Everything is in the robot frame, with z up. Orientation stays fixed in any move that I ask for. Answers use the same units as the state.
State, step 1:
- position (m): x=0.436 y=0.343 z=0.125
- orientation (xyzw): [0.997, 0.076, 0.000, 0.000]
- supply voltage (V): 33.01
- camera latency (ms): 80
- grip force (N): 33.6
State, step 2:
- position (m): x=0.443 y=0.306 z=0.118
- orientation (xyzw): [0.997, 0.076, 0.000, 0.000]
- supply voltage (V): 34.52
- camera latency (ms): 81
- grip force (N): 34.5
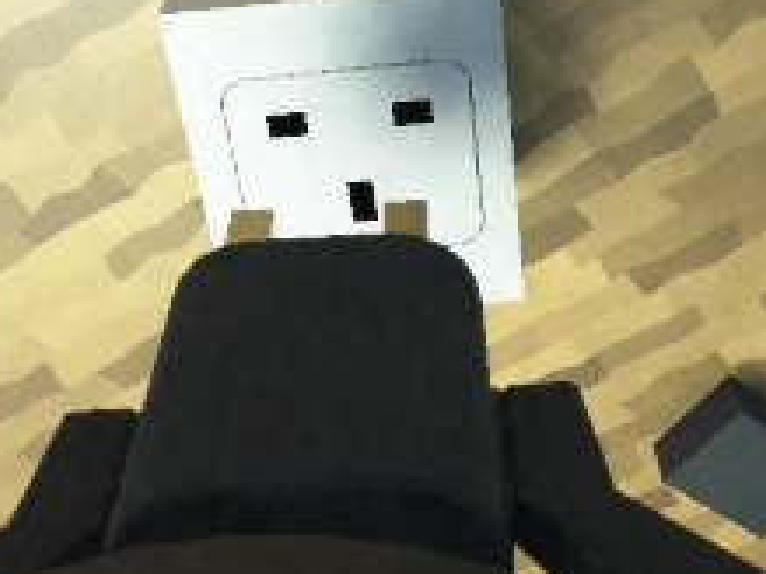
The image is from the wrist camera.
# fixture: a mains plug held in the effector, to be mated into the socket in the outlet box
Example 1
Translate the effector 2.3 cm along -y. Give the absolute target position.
x=0.443 y=0.283 z=0.118
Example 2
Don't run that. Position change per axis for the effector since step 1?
x=0.007 y=-0.037 z=-0.007
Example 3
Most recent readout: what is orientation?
[0.997, 0.076, 0.000, 0.000]
